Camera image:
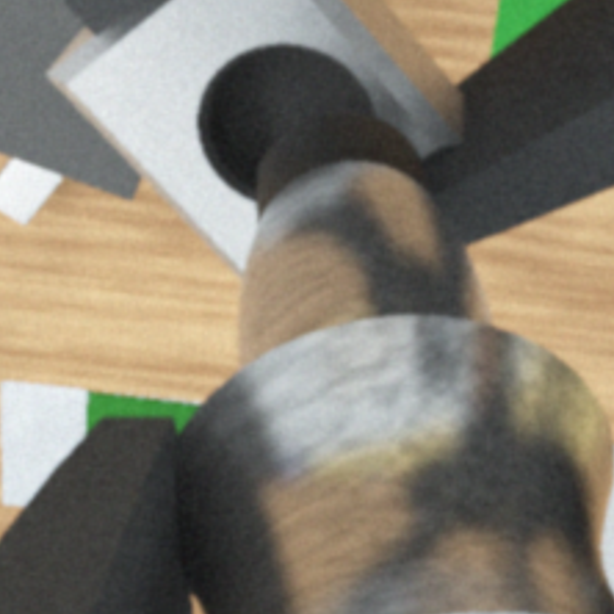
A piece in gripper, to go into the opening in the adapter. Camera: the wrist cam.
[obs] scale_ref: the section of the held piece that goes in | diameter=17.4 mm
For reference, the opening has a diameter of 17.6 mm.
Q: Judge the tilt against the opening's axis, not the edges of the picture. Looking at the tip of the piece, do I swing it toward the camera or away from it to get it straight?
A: Away
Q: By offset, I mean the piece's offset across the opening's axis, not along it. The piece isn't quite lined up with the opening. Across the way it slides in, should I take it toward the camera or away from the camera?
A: toward
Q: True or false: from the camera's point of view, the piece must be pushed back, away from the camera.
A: False
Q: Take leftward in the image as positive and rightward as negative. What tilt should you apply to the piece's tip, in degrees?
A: -11°
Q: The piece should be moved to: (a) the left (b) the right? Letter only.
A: a
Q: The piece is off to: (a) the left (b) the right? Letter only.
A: b
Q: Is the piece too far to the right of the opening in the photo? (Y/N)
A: Y
